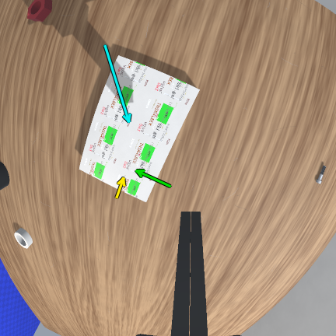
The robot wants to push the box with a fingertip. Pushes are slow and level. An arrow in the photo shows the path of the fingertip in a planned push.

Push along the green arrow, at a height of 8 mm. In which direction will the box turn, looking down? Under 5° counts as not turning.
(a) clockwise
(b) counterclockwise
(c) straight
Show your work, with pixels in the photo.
The push goes from (170, 186) to (136, 170).
In the photo, it goes mostly left.
The center of mass is at (133, 130).
The push's line passes below the center of mass.
Pushing left, below the center of mass, turns it clockwise.
Answer: a
